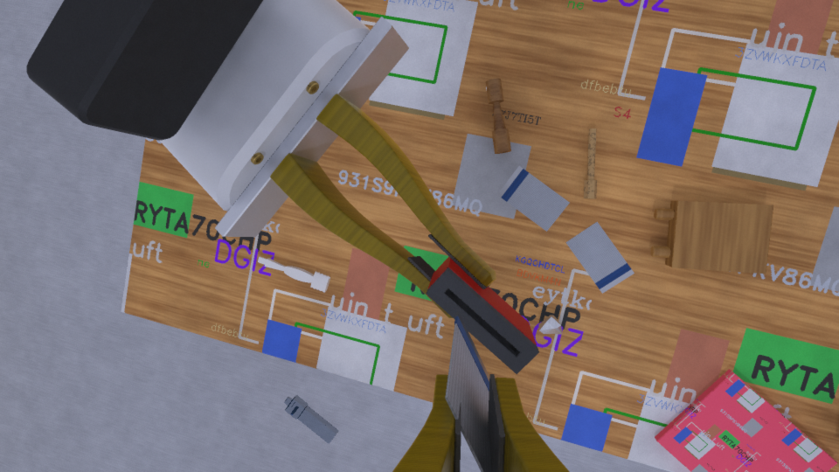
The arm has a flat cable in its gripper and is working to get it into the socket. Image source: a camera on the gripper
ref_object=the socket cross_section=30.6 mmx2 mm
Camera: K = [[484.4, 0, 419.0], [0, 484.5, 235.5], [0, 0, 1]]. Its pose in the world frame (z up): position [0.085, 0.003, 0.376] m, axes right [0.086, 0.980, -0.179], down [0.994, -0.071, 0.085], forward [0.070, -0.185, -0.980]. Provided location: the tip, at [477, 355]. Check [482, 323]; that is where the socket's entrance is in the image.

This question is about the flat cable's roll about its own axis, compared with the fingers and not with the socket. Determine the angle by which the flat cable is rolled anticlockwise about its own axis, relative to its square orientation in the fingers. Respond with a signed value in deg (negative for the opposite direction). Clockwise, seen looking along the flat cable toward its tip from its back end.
26.3
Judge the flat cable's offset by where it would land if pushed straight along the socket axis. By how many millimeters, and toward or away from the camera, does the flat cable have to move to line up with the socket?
6.2 mm toward the camera.
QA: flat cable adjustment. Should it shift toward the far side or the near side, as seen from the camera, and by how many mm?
Near side, 6.2 mm
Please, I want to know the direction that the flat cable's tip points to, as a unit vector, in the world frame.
[-0.09, -0.05, -0.99]
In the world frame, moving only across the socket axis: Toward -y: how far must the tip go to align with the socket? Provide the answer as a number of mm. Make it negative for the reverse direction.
-2.0
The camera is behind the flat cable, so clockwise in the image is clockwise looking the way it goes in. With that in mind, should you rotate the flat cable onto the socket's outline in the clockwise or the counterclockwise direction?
Rotate it in the counterclockwise direction.
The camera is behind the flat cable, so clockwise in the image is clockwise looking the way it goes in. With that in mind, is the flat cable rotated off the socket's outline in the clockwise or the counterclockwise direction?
It's rotated off in the clockwise direction.
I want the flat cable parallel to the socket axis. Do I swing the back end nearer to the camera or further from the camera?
Nearer
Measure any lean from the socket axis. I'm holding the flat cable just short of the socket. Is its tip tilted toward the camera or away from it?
Toward the camera.
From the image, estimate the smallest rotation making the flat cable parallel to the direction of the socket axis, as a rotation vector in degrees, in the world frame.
[-1, -1, 0]
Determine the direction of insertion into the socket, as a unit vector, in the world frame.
[-0.07, -0.07, -1.00]
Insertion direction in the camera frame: [0.11, -0.15, 0.98]
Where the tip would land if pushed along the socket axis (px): [477, 341]
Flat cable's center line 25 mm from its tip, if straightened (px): [479, 395]
